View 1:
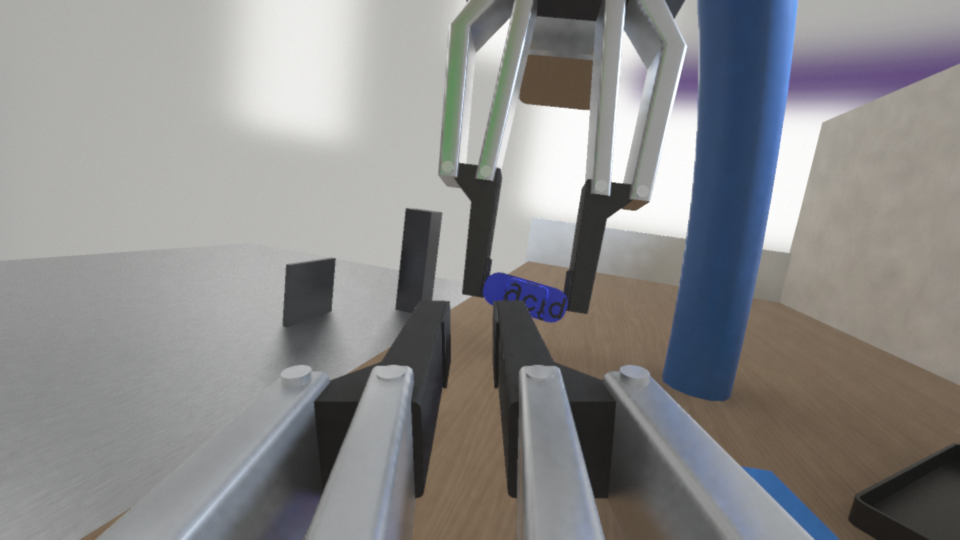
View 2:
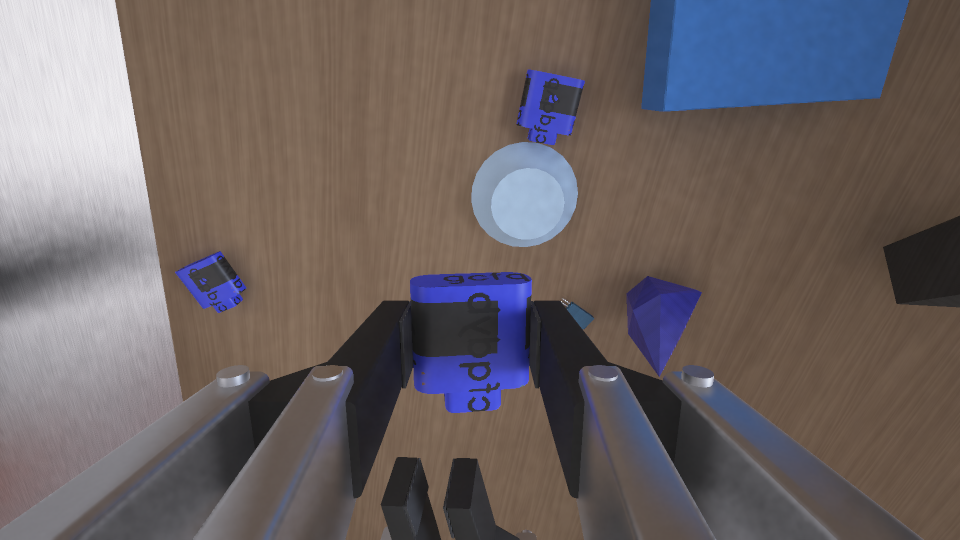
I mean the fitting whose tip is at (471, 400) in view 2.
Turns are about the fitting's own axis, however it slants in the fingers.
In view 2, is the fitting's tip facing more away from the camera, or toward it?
away

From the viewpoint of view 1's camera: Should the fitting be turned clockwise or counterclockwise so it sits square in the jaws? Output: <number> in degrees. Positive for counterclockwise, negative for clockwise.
8

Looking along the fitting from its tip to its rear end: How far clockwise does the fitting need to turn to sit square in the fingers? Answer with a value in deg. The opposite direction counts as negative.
-8
